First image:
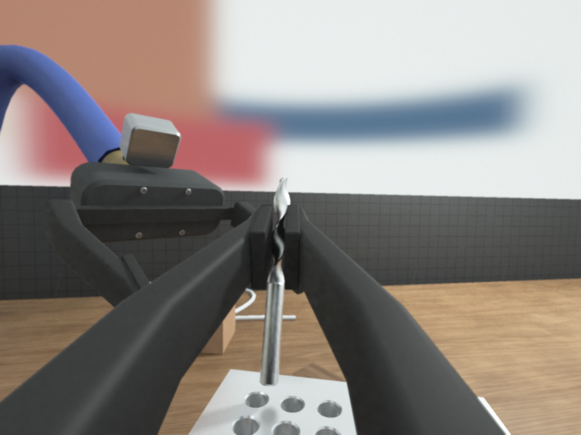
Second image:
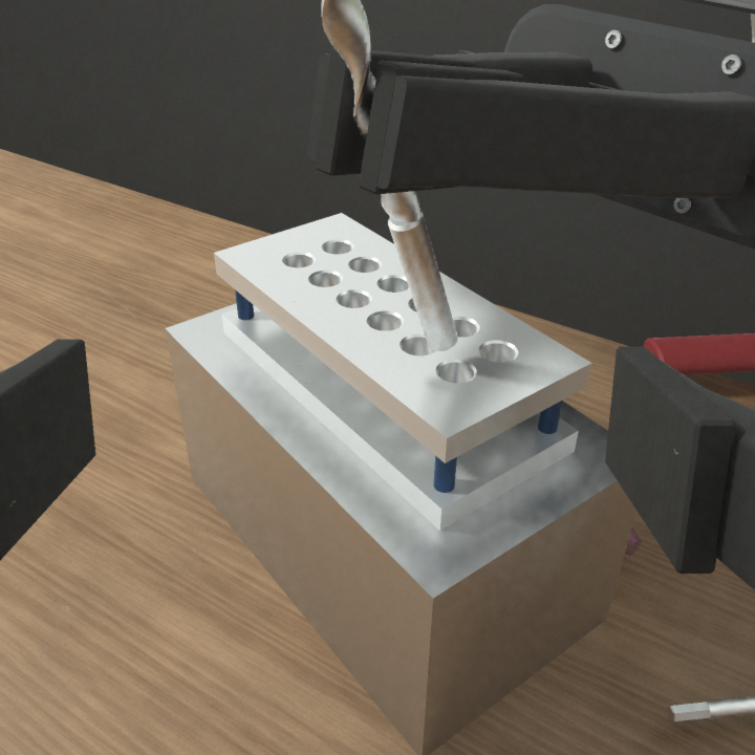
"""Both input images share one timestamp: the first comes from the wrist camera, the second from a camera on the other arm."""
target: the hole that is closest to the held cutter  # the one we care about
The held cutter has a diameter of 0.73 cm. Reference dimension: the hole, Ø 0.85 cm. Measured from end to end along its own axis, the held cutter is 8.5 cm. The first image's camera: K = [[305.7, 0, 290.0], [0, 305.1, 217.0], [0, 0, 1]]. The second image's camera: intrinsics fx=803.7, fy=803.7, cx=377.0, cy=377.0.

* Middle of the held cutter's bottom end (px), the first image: (268, 384)
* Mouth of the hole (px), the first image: (256, 399)
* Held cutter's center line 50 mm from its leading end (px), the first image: (278, 254)
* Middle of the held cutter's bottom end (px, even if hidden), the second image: (443, 341)
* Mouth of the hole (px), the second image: (456, 370)
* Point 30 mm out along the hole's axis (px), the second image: (464, 257)
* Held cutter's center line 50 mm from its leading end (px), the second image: (389, 167)
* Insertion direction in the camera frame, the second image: [0.00, 0.80, 0.59]
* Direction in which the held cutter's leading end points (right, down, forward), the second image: [0.26, 0.63, 0.73]
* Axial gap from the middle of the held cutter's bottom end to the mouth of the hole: 6.1 mm
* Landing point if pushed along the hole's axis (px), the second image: (441, 362)
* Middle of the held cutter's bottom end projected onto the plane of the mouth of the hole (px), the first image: (268, 399)

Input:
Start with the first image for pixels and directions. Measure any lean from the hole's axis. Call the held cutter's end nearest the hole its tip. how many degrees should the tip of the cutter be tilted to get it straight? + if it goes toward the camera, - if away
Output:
-20°

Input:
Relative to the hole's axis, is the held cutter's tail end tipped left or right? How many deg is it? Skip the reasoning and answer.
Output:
Right, 4 degrees

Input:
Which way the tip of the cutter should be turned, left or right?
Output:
It should be turned to the right.

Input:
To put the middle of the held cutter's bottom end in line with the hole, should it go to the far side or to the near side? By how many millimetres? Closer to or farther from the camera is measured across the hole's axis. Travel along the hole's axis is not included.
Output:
Far side, 0.5 mm
